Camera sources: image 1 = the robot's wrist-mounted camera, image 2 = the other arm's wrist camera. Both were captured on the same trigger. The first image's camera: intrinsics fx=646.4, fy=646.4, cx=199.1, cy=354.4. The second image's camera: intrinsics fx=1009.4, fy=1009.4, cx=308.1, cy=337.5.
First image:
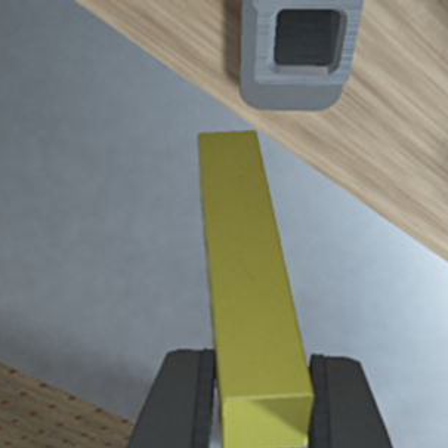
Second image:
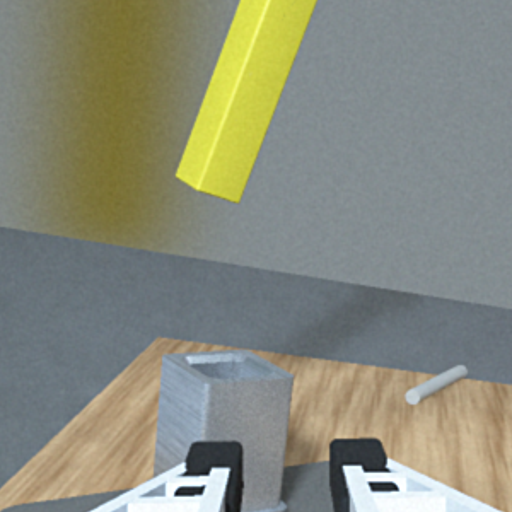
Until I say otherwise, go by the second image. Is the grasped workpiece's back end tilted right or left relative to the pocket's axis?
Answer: Right
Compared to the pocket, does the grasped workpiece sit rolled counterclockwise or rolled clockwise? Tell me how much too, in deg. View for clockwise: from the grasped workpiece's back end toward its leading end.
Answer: 0 deg
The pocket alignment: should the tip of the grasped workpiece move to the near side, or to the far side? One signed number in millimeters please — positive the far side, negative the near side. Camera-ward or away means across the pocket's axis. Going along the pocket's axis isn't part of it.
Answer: -17.1
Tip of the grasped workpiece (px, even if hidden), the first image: x=227, y=157
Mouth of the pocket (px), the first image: x=305, y=42
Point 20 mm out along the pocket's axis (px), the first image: x=306, y=90
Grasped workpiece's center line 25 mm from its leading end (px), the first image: x=235, y=215
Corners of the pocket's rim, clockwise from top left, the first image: x=276, y=12, x=342, y=13, x=332, y=70, x=272, y=69
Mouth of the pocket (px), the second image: x=227, y=365
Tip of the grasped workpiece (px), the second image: x=206, y=190
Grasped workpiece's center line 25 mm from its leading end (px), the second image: x=238, y=105
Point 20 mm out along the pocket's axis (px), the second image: x=234, y=295
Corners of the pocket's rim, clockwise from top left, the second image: x=184, y=358, x=239, y=354, x=271, y=372, x=214, y=377
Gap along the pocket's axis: 45.5 mm
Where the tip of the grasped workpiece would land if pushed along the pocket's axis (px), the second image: x=193, y=346
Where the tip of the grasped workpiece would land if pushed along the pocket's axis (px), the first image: x=235, y=42
